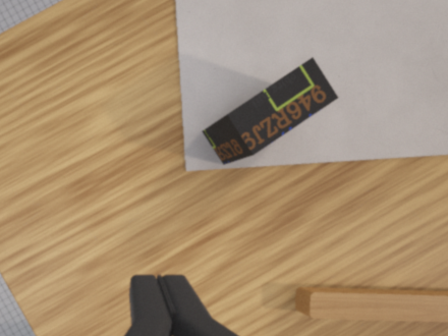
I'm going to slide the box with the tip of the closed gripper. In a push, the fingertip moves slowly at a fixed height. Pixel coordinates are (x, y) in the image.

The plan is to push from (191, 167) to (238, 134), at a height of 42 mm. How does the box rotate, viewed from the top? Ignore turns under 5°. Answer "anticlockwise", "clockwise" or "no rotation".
no rotation
